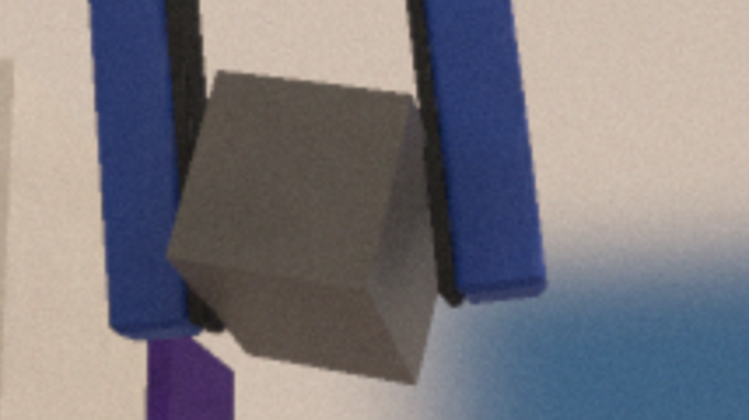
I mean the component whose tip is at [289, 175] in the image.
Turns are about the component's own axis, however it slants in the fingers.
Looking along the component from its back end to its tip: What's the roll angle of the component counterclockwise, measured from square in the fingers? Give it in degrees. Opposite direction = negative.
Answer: 16
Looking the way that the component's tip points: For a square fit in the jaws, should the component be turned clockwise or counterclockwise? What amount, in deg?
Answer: clockwise, 16°
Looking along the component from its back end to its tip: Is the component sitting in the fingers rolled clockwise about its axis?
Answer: no
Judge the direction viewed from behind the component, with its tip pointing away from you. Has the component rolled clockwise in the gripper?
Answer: no
